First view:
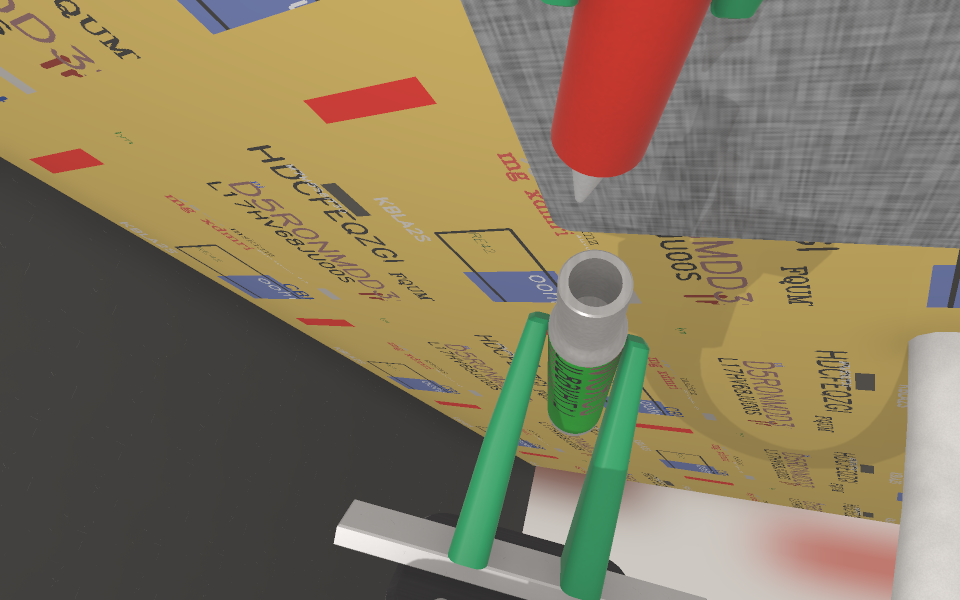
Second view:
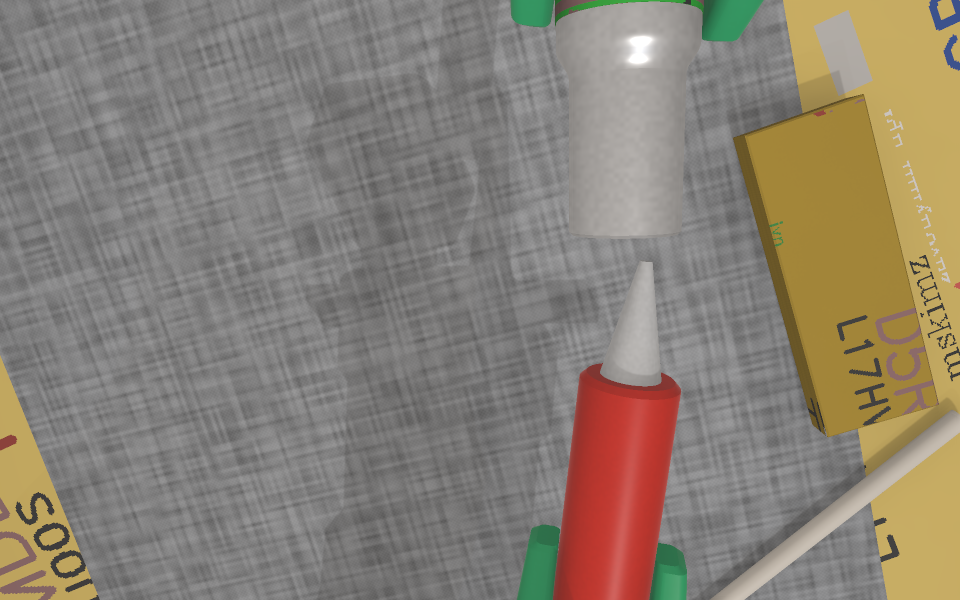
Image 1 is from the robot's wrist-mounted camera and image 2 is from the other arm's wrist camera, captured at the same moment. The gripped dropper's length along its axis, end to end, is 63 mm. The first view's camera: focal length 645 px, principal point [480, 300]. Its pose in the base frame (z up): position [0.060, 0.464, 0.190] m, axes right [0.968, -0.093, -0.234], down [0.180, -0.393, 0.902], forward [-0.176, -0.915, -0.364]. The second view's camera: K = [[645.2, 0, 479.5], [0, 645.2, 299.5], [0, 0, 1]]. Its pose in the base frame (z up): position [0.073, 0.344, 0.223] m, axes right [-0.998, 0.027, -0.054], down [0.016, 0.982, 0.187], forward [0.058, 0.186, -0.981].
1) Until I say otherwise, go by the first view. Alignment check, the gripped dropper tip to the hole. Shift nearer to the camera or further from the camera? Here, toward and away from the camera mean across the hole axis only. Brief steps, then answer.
The first view: tip at [580, 198], hole at [595, 282]
The second view: tip at [646, 261], hole at [624, 233]
Let g be the gap along the axis, d the offset away from the first view's camera, and s the offset to the right in the first view
s ≈ -4.8 mm
In the first view it looks 15.5 mm out along the axis: 0.42 g + 0.91 d + 0.04 s = 15.5
In the second view it looks 4.2 mm out along the axis: 1.0 g - 0.09 d + 0.01 s = 4.2
Solving: g = 5.6 mm, d = 14.7 mm
Answer: Nearer

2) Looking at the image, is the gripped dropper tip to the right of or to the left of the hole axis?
Left

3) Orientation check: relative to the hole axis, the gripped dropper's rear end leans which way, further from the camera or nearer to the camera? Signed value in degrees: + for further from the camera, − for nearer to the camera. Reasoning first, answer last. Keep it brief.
If it were straight, the gripped dropper would be seen about 32° from end-on
It's seen about 32° from end-on
Its rear end leans 32 - 32 = 0°
Answer: 0

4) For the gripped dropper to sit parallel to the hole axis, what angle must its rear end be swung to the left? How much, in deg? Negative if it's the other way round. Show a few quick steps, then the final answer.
Tip at [580, 198]
30 mm back along its center line: [612, 93]
If it were straight, that would be at [589, 90]
The difference has a component of 22.9 px to the right
At about 6.79 px/mm, that's 22.9 / 6.79 = 3.4 mm
Its rear end leans asin(3.4 / 30) = 7° that way, so its tip points to the left
Answer: 7

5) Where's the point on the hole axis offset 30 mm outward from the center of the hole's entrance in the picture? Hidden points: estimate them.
[609, 197]

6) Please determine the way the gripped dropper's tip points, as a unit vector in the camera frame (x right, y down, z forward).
[-0.02, 0.37, 0.93]

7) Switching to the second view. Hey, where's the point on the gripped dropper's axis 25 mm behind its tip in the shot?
[625, 414]

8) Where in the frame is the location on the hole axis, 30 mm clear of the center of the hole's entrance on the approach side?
[621, 449]

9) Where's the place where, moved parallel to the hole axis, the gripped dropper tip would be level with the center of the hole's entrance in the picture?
[646, 224]

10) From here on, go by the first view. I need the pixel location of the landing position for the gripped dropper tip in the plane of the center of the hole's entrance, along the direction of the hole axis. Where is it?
[578, 212]
